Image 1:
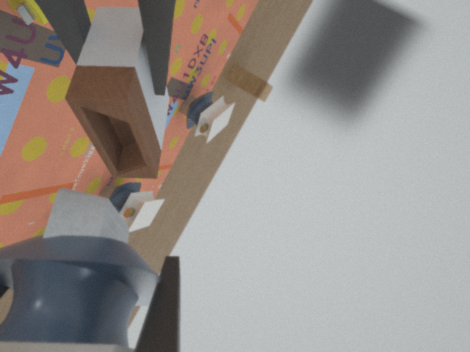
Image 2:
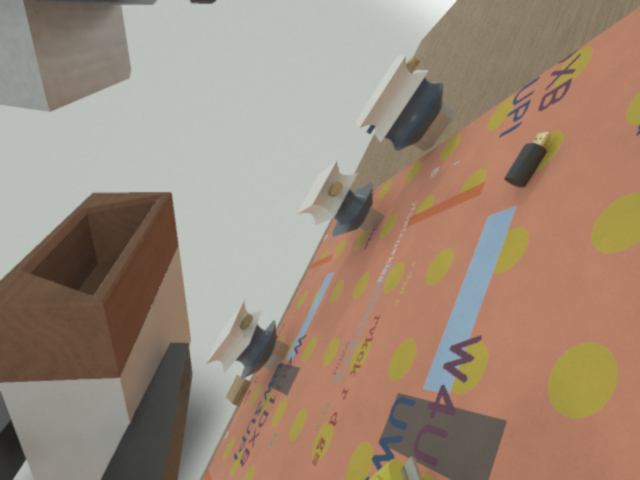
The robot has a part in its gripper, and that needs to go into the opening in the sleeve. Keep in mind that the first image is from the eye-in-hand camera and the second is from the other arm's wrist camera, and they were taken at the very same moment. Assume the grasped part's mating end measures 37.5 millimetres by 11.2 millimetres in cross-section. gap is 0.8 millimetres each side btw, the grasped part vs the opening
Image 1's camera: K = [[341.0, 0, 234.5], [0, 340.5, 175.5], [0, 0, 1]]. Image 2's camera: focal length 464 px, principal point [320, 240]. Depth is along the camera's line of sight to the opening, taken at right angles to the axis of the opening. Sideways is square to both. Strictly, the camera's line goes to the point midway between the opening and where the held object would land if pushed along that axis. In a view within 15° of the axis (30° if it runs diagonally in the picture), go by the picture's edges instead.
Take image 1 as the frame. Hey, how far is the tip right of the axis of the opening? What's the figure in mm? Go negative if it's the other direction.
0
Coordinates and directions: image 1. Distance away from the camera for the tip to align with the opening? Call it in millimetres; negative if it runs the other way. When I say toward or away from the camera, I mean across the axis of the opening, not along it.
0
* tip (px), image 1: [102, 214]
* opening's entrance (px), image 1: [118, 146]
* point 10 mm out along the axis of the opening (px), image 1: [112, 170]
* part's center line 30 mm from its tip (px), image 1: [79, 316]
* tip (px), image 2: [65, 91]
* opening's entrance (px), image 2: [95, 234]
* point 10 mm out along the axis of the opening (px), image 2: [84, 184]
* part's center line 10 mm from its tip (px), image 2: [50, 24]
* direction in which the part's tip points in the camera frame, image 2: [-0.02, 0.90, 0.44]
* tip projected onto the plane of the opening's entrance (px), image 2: [95, 234]
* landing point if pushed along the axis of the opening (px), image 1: [118, 146]
